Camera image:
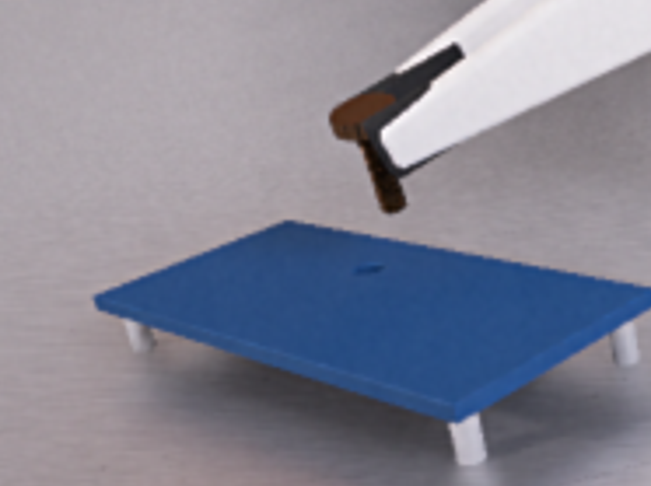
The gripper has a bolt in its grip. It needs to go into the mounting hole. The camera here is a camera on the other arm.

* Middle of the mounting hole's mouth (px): [369, 268]
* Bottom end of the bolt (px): [394, 207]
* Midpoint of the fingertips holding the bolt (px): [366, 142]
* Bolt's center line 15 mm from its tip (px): [374, 147]
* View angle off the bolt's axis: 62°
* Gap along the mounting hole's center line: 11.5 mm
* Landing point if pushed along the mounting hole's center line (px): [405, 256]
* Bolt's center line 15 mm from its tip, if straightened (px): [379, 141]

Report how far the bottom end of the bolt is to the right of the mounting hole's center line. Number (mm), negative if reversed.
+8.2

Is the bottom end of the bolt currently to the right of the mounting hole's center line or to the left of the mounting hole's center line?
Right

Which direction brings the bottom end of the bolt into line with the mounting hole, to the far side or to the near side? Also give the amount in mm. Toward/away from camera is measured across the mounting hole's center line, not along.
Hard to tell from this view: probably between 7.0 mm to the near side and 4.0 mm to the far side. A closer look or another angle would help.

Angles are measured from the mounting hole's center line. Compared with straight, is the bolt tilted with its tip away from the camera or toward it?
It's tilted with its tip away from the camera.

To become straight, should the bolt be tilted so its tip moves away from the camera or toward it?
It should be tilted so its tip moves toward the camera.

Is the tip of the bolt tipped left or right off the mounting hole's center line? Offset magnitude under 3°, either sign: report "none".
Right
